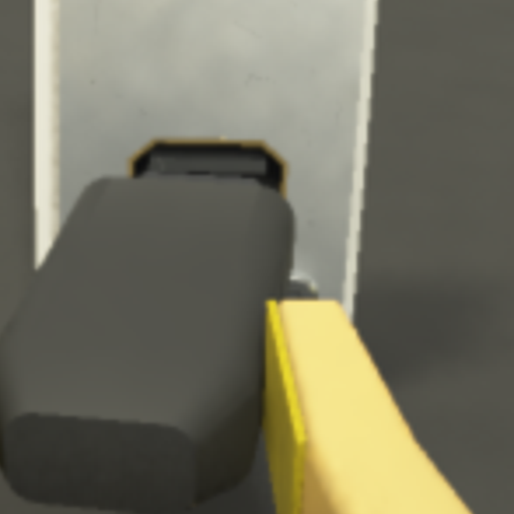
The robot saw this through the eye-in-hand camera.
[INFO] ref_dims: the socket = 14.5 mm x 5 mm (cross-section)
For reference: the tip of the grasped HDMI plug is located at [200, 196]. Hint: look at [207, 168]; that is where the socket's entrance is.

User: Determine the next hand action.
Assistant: Swing the grasped HDMI plug's rear end 10.4 degrees right, pivoting on its tip. Move the grasped HDMI plug 1.1 mm right. Then slide it straight in.
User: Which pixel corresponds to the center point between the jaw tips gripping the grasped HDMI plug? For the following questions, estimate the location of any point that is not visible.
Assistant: [125, 362]
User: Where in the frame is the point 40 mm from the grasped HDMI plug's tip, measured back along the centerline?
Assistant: [120, 408]
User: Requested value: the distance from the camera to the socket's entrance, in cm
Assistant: 14.7 cm
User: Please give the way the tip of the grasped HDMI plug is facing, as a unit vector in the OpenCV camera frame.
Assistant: [0.18, -0.47, 0.86]
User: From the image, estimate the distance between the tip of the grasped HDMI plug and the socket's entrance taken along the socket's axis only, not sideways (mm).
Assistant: 8.1 mm
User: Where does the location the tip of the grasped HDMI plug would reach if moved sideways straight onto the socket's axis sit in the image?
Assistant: [212, 196]
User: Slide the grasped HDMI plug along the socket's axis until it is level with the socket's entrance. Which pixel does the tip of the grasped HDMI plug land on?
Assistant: [196, 168]
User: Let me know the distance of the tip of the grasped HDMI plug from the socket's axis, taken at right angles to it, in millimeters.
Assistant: 1.1 mm
